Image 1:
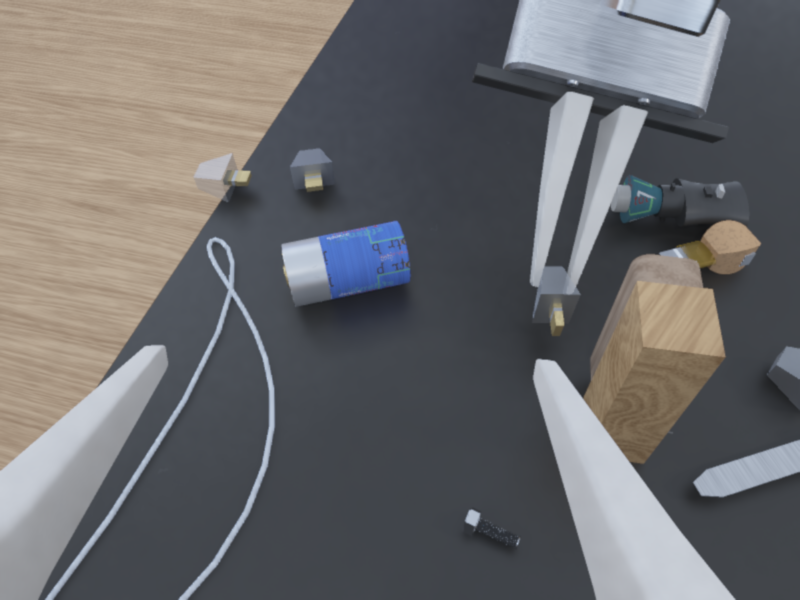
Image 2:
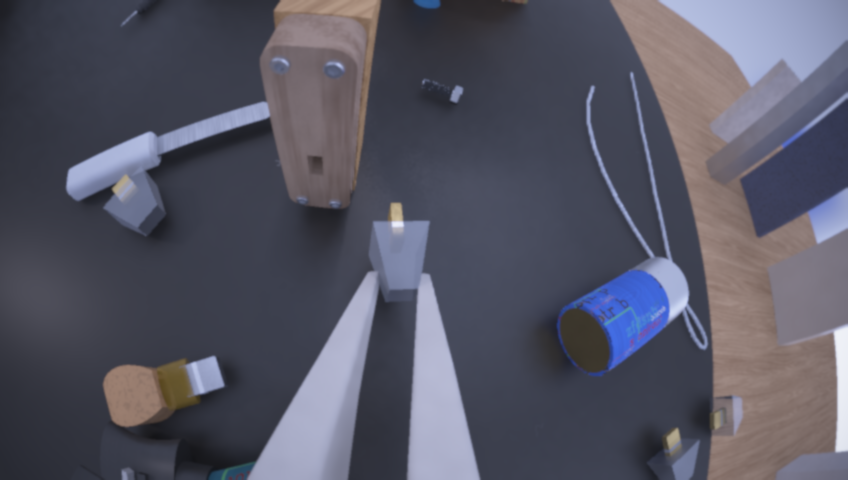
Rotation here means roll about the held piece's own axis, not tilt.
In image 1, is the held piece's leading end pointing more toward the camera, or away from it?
toward
